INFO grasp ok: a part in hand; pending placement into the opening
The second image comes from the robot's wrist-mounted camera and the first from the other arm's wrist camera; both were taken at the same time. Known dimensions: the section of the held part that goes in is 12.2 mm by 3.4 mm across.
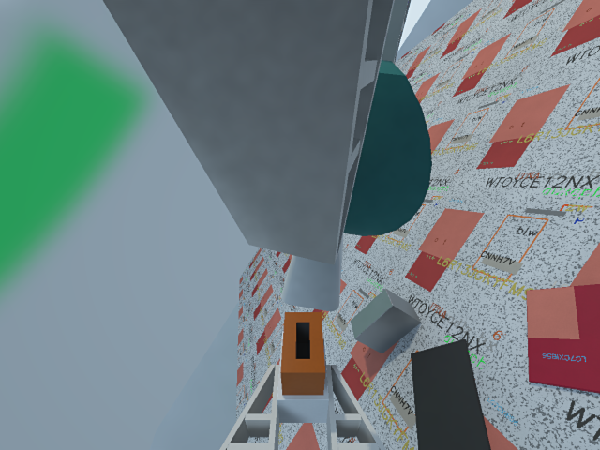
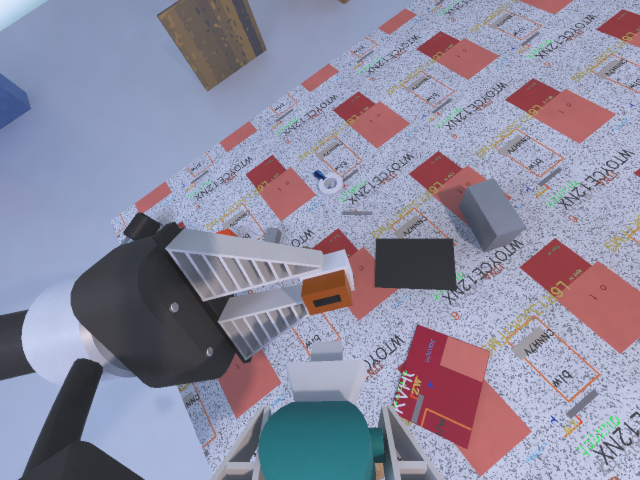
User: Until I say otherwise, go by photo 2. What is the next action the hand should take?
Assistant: Swing the part's back end 3° to the right and 5° nearer to the camera, pivoting on its tip. Roll it 9° anticlockwise, as seen from its back end. Shift the part 0.0026 m nearer to the camera. Then push it straight in.
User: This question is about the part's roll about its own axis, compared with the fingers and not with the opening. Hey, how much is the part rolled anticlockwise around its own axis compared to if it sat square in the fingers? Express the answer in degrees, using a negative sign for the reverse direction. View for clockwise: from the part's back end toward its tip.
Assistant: 9
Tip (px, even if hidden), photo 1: (312, 288)
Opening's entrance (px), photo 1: (303, 339)
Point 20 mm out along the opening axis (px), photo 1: (303, 294)
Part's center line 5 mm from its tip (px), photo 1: (314, 276)
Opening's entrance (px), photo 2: (327, 301)
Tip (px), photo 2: (327, 343)
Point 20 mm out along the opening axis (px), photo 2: (326, 333)
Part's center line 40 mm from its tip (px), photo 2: (321, 459)
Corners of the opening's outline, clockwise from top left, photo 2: (312, 300), (339, 294), (341, 301), (315, 307)
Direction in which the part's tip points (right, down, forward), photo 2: [0.06, -0.60, 0.80]
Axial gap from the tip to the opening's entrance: 0.0228 m
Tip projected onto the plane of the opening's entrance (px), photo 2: (327, 305)
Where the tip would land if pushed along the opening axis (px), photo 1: (311, 340)
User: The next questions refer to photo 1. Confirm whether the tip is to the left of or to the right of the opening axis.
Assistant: Right
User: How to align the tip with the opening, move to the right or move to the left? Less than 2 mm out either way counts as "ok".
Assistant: Left
